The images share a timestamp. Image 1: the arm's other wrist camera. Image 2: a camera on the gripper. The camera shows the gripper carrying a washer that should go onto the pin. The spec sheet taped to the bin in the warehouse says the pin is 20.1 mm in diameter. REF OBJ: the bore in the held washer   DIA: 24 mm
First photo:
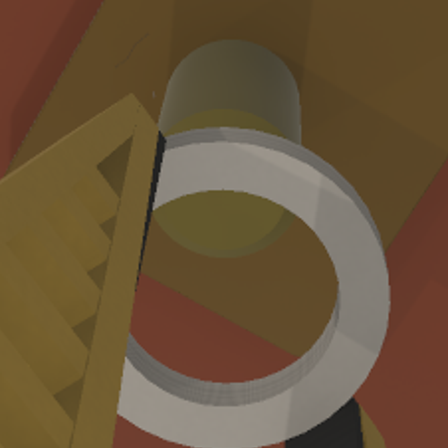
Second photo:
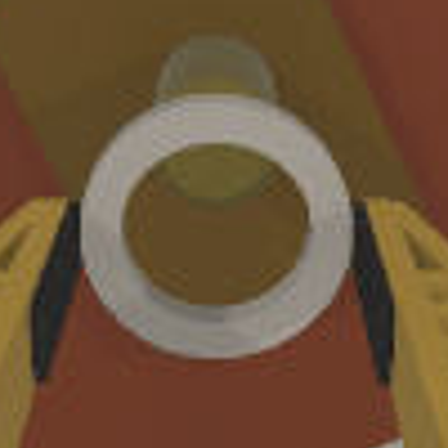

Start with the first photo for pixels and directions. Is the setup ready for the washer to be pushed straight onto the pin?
Yes. It's lined up and straight, so guide it straight on.
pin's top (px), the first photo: (223, 190)
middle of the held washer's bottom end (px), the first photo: (225, 280)
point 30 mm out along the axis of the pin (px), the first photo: (213, 296)
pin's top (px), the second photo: (215, 148)
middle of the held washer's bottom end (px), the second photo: (215, 221)
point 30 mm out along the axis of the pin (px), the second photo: (214, 215)
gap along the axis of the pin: 28.1 mm
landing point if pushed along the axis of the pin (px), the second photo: (216, 157)
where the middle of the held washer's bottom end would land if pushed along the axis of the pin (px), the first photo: (233, 183)
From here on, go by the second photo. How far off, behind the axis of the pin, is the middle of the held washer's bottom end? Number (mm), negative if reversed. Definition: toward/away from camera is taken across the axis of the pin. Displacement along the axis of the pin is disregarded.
+1.5
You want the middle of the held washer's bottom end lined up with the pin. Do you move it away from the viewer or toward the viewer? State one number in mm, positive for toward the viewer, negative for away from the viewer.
+1.5
